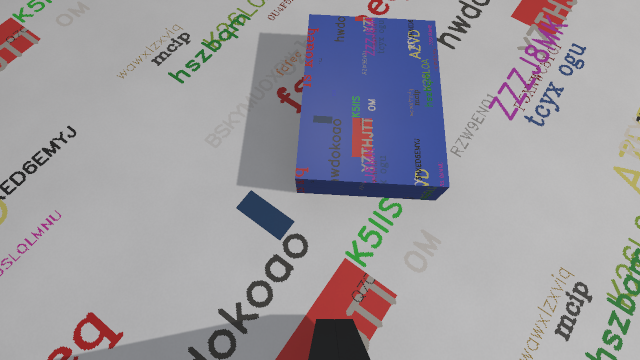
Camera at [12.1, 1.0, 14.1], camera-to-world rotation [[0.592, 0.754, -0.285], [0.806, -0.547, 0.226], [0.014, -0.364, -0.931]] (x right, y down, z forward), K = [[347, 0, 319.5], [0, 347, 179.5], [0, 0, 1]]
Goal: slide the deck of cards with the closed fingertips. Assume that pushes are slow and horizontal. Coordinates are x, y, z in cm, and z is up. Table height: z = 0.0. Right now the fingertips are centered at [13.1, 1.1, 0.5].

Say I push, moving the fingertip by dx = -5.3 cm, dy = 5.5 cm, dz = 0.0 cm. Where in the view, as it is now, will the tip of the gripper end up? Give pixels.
[361, 148]

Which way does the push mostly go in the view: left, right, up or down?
up

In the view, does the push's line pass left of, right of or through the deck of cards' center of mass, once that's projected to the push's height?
Through it

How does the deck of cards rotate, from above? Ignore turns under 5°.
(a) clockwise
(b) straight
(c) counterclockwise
b

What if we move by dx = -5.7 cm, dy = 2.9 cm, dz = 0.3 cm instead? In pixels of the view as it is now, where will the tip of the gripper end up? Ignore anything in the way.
[307, 169]

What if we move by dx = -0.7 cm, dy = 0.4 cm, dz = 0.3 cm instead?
[332, 313]

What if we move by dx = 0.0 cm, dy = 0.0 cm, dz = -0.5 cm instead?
[333, 336]

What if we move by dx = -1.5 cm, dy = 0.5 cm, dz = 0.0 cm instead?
[321, 293]
